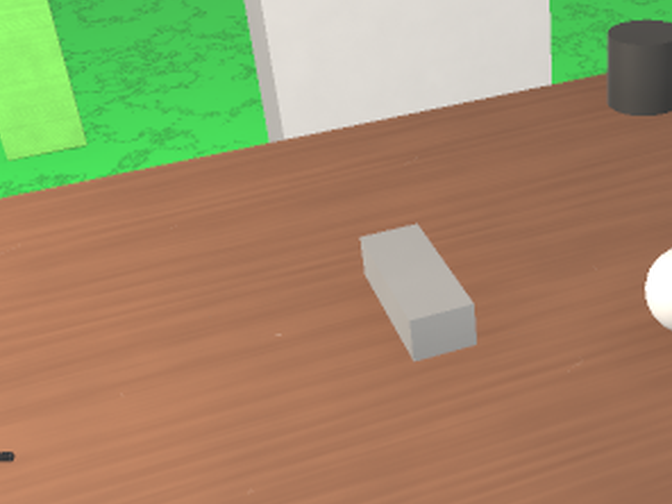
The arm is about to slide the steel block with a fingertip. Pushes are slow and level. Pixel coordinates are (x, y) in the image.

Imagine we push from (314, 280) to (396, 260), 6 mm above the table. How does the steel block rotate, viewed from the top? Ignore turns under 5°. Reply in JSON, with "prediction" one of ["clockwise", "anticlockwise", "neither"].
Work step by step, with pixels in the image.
In the image, it goes mostly right.
The center of mass is at (415, 288). Projected to the push's height, it's at (416, 297).
The push's line passes above the center of mass.
Pushing right, above the center of mass, turns it clockwise.
Answer: {"prediction": "clockwise"}
